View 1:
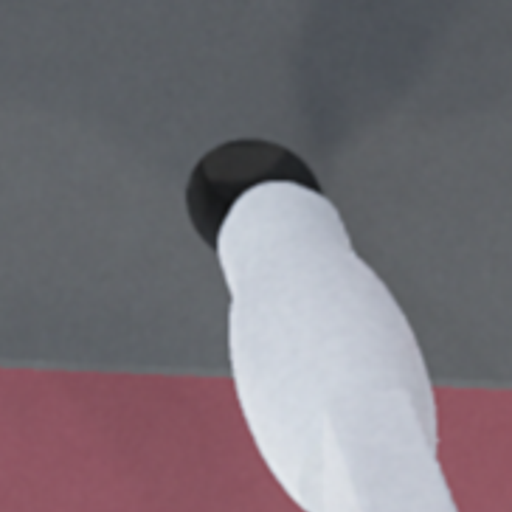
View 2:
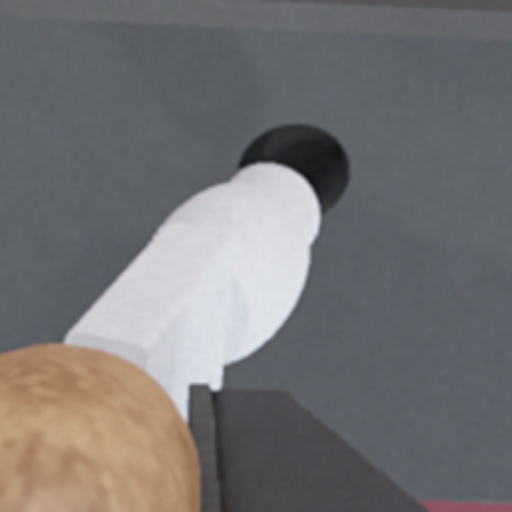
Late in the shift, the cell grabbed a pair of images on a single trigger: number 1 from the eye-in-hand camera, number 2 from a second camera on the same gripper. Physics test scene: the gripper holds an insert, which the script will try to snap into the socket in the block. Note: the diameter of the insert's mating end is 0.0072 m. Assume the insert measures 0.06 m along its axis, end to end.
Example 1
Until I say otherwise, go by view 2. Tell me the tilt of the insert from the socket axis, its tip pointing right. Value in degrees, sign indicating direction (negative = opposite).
15
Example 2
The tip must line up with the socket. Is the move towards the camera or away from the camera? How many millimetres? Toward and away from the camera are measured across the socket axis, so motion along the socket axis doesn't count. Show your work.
View 2: tip at [274, 205], socket at [293, 174]
View 1: tip at [274, 220], socket at [254, 203]
Let g be the gap along the axis, d the offset away from view 2's camera, and s the offset to the right in view 2
s ≈ -1.7 mm
In view 2 it looks 2.0 mm out along the axis: 0.5 g + 0.87 d + 0.01 s = 2.0
In view 1 it looks 0.6 mm out along the axis: 0.44 g - 0.78 d + 0.44 s = 0.6
Solving: g = 3.6 mm, d = 0.3 mm
=> 0.3 mm towards
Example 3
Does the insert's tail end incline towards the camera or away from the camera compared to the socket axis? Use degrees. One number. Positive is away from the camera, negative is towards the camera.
-15
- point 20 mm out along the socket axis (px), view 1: [209, 365]
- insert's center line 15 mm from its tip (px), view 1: [333, 384]
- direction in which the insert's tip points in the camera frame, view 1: [-0.30, -0.70, 0.65]
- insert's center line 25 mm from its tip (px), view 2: [180, 327]
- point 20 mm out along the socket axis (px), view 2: [318, 327]
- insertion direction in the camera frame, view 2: [0.00, -0.57, 0.82]
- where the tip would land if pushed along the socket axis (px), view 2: [271, 180]
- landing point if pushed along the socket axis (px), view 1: [280, 194]
